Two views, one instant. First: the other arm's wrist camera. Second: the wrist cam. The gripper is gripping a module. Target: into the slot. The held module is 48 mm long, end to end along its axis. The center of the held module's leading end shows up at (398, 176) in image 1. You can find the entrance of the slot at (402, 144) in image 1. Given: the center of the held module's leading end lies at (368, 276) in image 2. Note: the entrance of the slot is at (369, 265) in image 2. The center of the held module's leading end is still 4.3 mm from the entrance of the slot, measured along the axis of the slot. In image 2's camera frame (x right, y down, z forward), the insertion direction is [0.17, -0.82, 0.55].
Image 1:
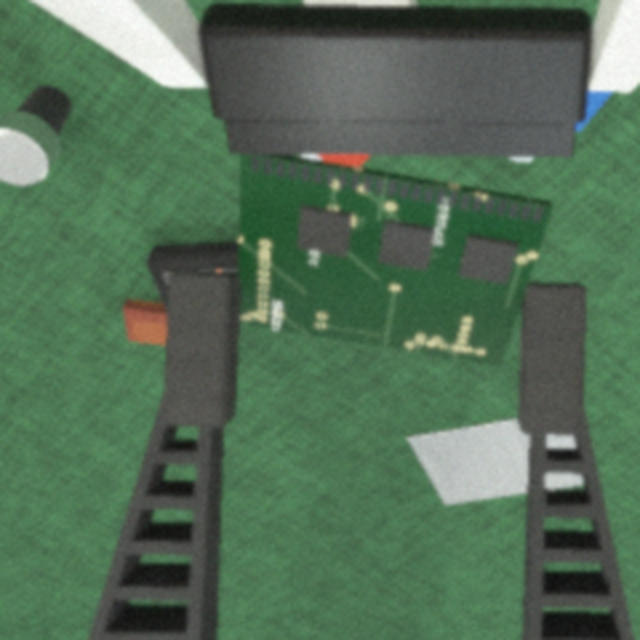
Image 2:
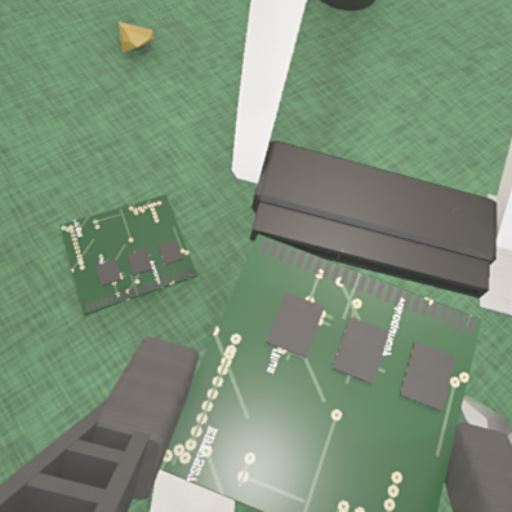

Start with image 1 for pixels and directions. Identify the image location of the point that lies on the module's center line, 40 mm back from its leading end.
(375, 318)
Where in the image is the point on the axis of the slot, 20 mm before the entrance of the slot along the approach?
(407, 235)
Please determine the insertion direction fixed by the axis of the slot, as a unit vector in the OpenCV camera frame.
[0.02, -0.75, -0.66]
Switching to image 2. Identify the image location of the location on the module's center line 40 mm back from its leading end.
(302, 473)
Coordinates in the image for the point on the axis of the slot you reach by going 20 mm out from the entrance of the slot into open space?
(357, 353)
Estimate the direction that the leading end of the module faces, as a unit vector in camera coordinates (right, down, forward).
[0.34, -0.83, 0.45]
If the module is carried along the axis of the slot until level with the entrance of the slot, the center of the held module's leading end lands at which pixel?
(370, 258)
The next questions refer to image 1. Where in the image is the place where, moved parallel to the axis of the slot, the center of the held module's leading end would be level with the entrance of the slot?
(397, 156)
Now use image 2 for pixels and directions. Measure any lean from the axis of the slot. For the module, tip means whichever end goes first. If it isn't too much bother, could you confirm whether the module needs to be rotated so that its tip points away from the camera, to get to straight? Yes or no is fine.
Yes
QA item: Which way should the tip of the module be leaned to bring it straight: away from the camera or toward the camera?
The tip should be leaned 5° away from the camera.
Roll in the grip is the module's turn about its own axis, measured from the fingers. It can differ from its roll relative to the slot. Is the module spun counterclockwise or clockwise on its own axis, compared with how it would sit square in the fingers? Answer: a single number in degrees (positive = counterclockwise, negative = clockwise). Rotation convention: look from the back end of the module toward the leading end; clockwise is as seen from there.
5
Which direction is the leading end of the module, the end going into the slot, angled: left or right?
right
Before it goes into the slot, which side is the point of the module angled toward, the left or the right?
It's angled toward the right.
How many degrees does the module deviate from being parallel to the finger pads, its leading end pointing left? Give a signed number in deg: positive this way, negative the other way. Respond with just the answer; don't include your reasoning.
-7
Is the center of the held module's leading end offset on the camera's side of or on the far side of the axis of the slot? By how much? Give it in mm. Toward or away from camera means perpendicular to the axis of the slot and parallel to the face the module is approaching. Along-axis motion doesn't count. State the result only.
camera's side, 3.0 mm
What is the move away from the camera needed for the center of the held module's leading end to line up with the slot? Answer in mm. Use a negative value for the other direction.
3.0
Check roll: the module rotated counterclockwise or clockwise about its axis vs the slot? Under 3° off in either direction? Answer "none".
counterclockwise
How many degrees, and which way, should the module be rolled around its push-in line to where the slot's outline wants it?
4° clockwise.
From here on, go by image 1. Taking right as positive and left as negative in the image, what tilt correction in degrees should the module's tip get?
-8°
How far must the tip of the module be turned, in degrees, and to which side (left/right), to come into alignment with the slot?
8 degrees, left
